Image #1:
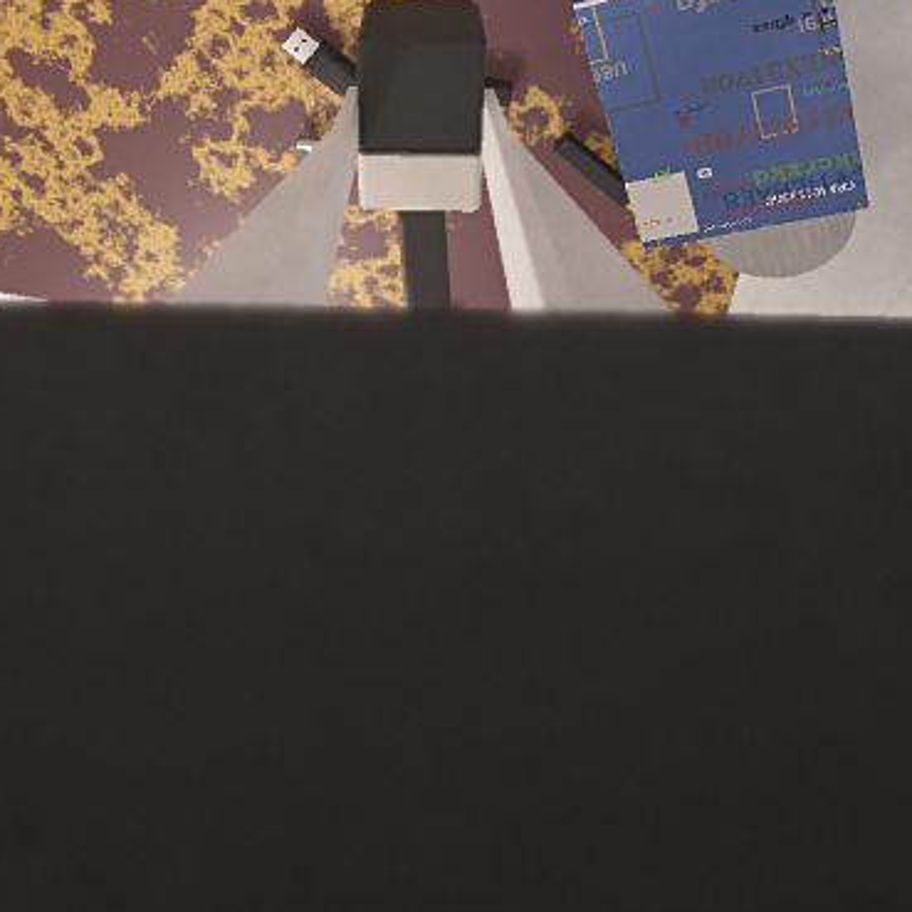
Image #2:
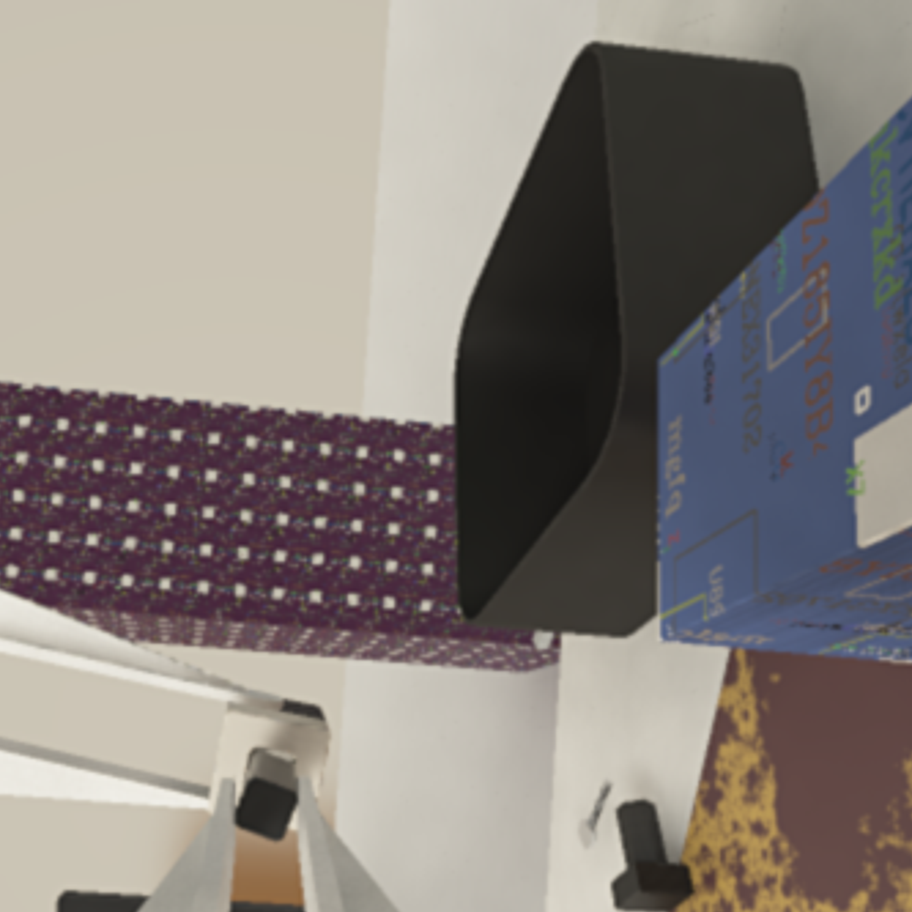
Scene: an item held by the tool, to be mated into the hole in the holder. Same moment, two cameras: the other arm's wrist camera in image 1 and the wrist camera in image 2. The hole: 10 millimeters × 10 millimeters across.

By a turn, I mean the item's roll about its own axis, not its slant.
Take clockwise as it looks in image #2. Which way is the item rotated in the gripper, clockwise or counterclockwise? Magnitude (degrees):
clockwise, 22°
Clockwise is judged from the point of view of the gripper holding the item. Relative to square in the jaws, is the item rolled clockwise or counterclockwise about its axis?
clockwise
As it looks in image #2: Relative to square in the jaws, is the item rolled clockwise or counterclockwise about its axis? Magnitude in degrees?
clockwise, 22°
